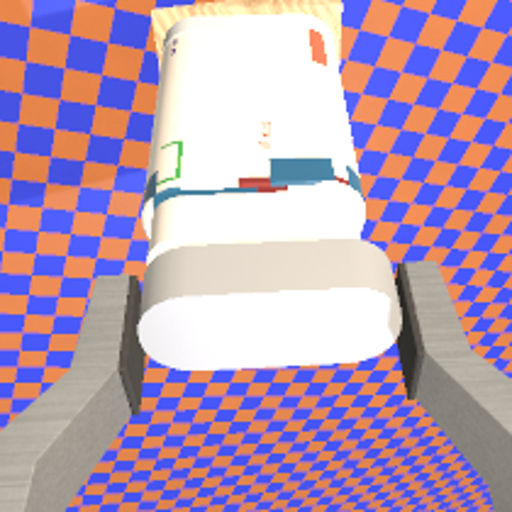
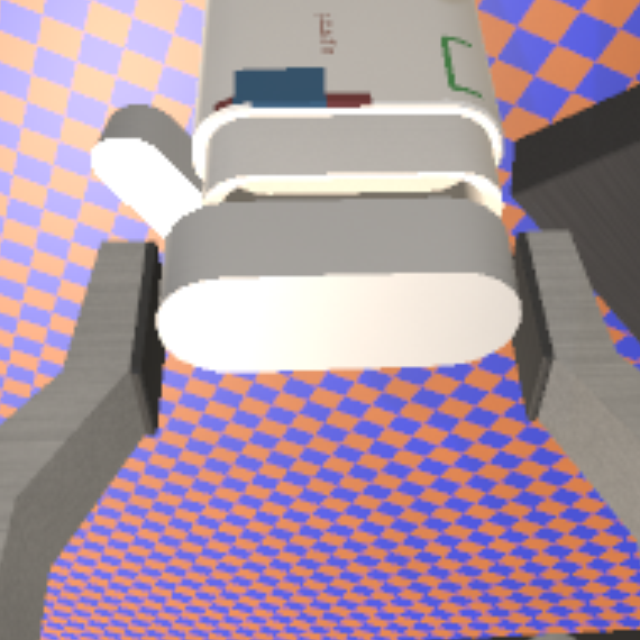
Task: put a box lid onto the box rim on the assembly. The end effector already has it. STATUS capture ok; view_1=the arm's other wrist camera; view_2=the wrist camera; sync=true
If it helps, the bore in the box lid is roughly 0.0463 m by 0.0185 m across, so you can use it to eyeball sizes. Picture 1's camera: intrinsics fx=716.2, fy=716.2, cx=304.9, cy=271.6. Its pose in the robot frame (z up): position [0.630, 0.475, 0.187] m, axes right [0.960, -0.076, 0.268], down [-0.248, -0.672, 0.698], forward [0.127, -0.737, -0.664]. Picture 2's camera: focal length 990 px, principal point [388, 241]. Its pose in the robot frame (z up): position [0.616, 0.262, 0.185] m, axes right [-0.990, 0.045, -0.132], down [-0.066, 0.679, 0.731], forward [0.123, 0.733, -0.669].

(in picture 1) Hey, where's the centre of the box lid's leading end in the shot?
[269, 280]
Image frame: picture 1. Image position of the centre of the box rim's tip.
[256, 263]
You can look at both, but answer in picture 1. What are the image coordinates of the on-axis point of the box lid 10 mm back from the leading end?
[270, 317]
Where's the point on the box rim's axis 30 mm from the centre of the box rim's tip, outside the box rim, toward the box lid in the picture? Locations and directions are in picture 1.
[260, 383]
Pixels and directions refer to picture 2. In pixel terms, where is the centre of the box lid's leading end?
[338, 249]
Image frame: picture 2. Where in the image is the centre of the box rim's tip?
[353, 215]
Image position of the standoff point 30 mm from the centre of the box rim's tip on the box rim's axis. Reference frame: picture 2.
[364, 384]
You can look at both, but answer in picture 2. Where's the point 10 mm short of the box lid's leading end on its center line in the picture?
[340, 304]
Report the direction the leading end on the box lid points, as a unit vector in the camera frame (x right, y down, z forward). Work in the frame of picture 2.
[-0.07, -0.75, 0.65]
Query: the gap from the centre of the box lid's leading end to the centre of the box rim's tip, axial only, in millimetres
6
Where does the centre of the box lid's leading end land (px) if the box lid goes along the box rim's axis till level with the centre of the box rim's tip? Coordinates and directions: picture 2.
[336, 220]
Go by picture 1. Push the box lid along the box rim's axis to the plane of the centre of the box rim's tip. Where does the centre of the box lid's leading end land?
[268, 259]
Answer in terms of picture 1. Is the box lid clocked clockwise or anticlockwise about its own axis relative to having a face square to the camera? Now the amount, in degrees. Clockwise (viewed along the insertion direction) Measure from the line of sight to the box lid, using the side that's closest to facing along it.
0°
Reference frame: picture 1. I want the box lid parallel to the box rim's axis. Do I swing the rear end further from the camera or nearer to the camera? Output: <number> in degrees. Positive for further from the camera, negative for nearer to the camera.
+1
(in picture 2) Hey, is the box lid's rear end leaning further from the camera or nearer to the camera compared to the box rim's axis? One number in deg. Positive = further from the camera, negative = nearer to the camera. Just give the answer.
+1
